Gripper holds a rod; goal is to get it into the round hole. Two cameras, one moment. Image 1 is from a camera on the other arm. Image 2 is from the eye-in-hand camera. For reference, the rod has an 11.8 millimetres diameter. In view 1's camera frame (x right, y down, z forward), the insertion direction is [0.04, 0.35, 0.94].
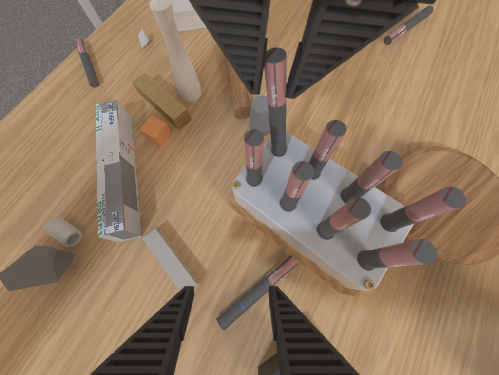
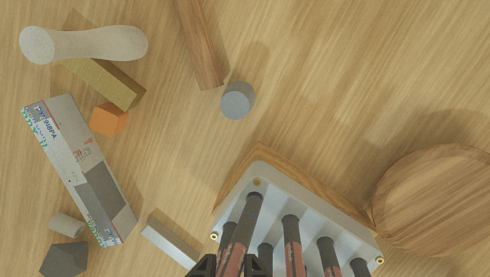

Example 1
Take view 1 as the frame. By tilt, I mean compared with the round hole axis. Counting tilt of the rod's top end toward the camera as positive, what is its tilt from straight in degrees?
-2°
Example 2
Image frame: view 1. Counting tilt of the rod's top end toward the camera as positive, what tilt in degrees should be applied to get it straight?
2°
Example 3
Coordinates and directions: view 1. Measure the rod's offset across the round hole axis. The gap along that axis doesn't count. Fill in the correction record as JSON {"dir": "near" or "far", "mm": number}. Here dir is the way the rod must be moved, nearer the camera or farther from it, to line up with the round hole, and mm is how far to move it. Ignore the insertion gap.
{"dir": "far", "mm": 1}
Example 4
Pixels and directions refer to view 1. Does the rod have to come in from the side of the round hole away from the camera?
No
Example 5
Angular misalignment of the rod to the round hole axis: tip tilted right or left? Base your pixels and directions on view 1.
right
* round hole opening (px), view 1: (278,149)
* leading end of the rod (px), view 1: (279,149)
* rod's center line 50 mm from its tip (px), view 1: (277,107)
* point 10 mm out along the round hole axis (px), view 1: (279,143)
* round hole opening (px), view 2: (254,199)
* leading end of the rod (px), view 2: (254,202)
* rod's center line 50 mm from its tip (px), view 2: (239,243)
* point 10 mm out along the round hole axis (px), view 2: (253,206)
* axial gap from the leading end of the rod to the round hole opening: 2 mm
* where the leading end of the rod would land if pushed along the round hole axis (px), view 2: (254,200)
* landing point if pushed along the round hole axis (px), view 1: (278,150)
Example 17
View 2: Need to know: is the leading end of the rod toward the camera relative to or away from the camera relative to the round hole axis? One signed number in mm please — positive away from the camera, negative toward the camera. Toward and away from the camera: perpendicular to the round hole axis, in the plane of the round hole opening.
+1
